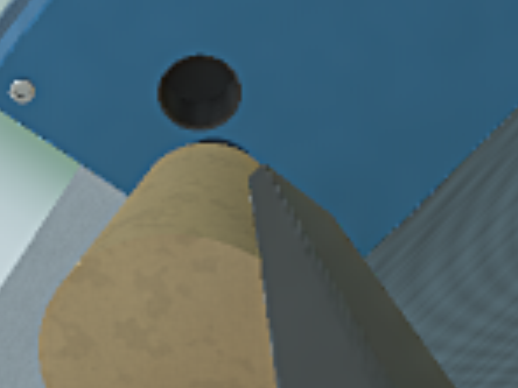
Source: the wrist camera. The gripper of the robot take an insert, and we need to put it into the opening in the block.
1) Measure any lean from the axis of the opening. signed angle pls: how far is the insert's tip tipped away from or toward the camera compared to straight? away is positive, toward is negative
+5°

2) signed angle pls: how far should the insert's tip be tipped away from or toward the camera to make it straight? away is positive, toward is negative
-5°

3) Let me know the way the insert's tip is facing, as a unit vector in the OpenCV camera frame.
[0.12, -0.38, 0.92]

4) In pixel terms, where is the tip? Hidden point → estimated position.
(215, 176)

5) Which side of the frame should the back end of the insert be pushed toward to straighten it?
Right

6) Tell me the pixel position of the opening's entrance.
(199, 93)

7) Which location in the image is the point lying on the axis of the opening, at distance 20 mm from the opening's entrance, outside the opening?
(202, 152)

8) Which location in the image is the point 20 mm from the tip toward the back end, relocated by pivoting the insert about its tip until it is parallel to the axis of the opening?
(221, 254)

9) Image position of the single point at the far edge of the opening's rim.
(201, 128)

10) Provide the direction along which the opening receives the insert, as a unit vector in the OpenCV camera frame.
[0.01, -0.45, 0.89]

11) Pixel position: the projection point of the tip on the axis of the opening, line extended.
(204, 171)

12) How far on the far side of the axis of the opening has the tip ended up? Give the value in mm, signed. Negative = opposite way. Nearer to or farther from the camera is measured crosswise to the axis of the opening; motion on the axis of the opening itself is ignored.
+0.9

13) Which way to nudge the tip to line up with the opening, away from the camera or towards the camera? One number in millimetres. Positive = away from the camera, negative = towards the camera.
-0.9

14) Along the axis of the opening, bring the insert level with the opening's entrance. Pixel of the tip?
(209, 97)

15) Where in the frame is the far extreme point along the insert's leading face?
(217, 213)

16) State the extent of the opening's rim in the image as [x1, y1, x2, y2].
[160, 57, 238, 128]

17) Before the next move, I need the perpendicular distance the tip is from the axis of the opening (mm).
1.7
